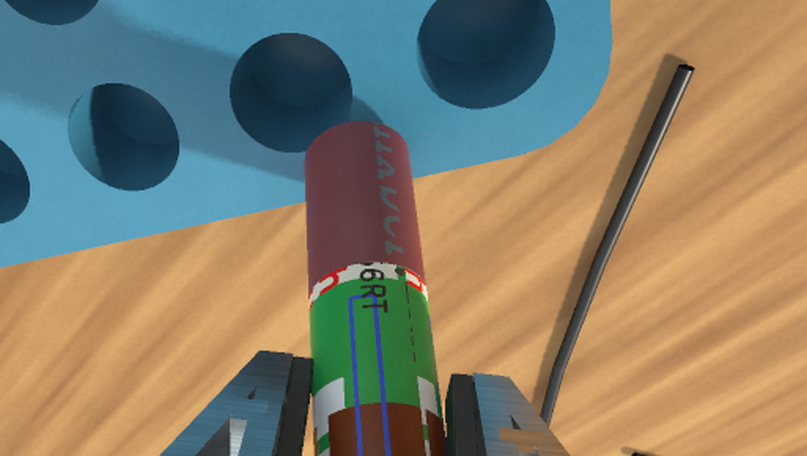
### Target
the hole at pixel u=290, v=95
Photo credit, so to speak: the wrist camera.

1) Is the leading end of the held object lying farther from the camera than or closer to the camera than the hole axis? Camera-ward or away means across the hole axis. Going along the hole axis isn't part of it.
farther
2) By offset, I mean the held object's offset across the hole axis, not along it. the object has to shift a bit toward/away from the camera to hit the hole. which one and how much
toward, 6 mm
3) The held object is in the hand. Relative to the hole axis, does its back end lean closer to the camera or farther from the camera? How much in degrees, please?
16° farther
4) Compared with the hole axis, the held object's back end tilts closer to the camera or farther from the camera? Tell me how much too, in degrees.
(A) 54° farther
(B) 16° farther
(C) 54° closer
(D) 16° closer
B
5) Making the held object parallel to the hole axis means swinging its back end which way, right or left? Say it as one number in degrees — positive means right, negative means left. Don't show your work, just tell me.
-10
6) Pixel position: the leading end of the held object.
(356, 159)
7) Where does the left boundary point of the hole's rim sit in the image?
(230, 84)
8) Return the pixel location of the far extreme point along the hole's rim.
(280, 151)
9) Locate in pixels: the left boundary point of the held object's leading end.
(304, 155)
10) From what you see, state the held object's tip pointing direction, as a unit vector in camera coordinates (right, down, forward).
[0.02, -0.85, 0.53]
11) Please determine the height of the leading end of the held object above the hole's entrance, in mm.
2
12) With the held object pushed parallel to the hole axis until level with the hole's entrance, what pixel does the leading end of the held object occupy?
(357, 152)
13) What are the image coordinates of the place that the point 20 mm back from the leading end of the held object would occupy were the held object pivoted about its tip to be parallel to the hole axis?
(346, 236)
